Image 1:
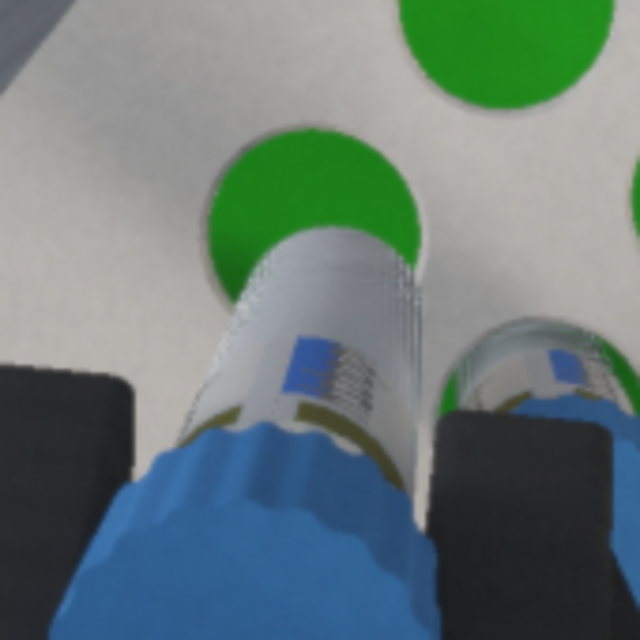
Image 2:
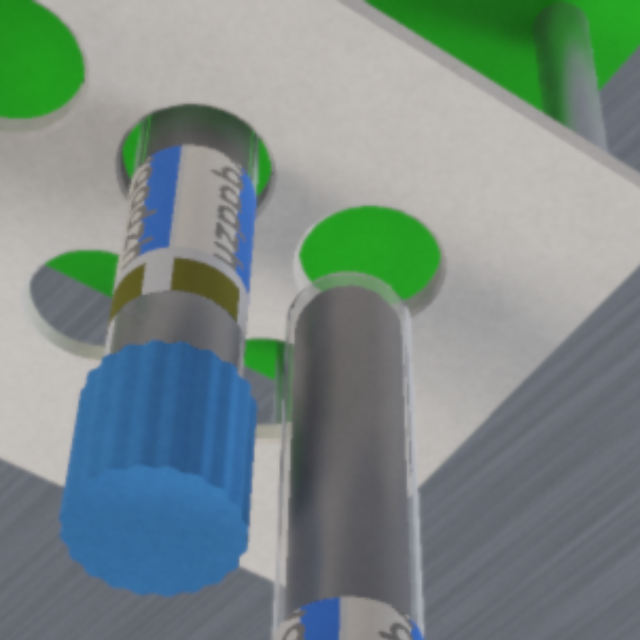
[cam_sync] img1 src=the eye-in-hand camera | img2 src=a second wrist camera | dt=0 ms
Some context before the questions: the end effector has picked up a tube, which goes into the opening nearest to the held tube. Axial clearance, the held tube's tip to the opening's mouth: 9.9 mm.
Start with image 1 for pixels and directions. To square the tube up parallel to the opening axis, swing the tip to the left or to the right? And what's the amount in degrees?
1° left
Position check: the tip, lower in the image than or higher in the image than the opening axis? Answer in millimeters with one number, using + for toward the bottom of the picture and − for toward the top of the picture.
3
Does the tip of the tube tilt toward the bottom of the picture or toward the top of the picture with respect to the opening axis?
up
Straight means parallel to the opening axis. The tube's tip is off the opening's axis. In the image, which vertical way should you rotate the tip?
Down
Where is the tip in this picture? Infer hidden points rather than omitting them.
(333, 316)
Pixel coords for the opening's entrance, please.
(313, 238)
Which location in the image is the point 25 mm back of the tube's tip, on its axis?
(310, 409)
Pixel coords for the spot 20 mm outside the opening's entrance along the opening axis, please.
(299, 278)
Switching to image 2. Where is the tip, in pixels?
(348, 318)
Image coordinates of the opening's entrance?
(369, 268)
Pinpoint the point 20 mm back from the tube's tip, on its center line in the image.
(348, 496)
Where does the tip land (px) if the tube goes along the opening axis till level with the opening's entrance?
(349, 239)
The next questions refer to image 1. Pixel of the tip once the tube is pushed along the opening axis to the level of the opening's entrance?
(338, 294)
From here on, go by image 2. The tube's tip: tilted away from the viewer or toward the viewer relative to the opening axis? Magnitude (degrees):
2° away
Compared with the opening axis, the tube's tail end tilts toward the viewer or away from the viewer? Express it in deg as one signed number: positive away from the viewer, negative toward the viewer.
-2
